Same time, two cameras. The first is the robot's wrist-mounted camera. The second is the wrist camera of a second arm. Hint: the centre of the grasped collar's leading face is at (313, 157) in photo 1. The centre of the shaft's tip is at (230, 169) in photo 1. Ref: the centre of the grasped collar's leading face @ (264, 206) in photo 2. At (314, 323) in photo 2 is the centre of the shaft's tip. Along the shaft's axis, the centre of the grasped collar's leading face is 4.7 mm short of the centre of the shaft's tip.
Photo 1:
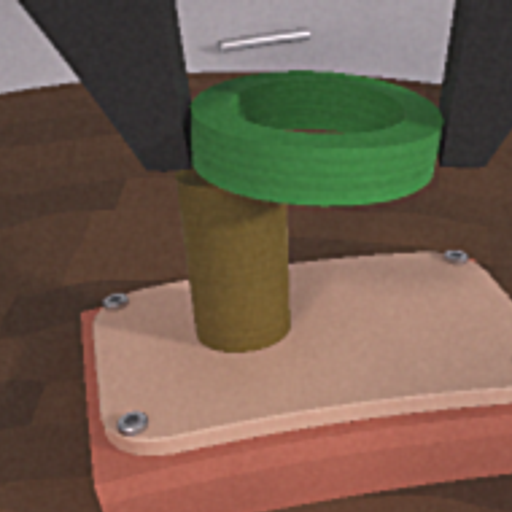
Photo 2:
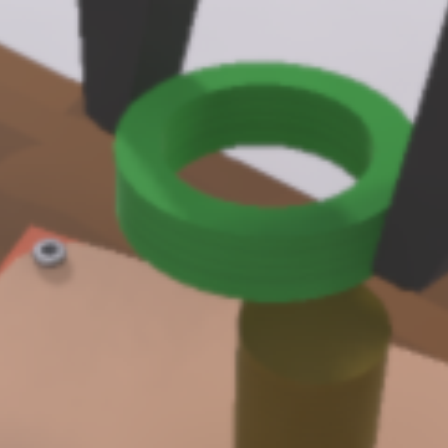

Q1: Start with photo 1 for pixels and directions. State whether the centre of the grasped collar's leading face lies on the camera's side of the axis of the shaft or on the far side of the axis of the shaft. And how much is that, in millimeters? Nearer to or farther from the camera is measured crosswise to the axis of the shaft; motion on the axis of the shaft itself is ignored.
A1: camera's side, 9.4 mm

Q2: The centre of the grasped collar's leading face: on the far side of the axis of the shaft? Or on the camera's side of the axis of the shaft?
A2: camera's side

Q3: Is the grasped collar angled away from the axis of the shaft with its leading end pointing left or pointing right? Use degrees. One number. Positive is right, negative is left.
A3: -4

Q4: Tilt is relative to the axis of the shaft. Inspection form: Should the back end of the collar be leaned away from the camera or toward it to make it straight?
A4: The back end should be leaned 6° away from the camera.

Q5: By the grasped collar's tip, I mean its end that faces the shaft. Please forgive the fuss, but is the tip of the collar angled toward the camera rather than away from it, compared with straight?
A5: No
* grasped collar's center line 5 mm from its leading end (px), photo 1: (315, 130)
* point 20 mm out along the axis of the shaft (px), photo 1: (222, 65)
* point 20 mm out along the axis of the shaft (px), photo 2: (324, 203)
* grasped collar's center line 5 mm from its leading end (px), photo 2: (265, 174)
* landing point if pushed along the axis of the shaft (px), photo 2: (262, 232)
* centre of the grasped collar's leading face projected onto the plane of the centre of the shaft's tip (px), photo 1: (313, 182)

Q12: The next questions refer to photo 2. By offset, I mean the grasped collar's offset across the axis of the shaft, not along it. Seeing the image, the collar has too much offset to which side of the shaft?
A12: The left

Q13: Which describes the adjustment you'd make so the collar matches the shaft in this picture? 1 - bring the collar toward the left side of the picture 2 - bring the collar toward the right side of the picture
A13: 2
